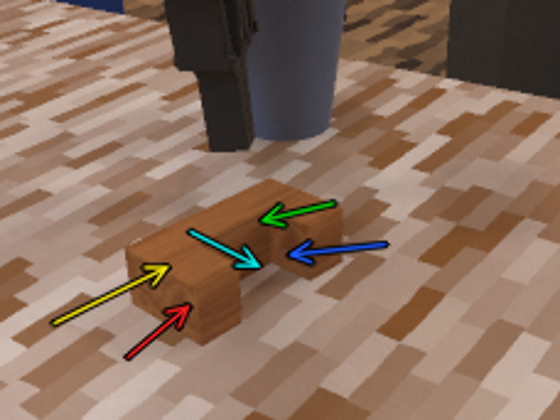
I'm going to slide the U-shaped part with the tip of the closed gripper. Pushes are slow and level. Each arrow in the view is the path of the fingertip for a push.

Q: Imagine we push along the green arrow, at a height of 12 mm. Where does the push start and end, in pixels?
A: From [333, 203] to [263, 220]

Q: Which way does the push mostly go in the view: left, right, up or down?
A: left

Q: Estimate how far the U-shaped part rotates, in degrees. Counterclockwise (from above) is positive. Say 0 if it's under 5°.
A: 14
